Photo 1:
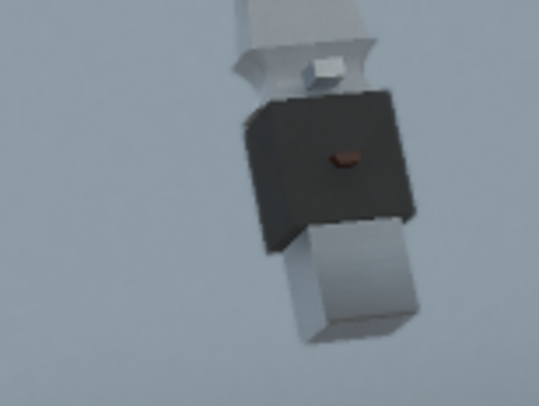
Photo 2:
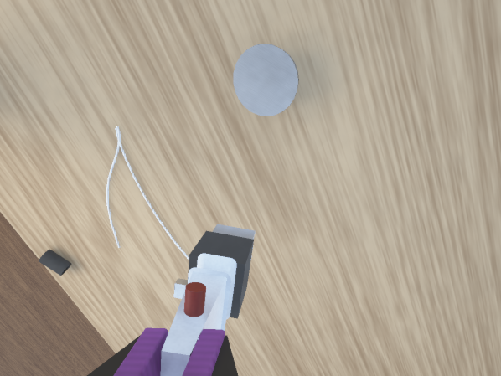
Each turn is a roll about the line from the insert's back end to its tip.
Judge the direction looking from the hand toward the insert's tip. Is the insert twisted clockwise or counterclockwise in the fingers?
Clockwise
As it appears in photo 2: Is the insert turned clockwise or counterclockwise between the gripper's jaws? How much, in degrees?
Clockwise, 10 deg
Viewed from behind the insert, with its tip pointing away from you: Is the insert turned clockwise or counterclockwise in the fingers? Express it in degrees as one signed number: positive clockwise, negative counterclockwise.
10
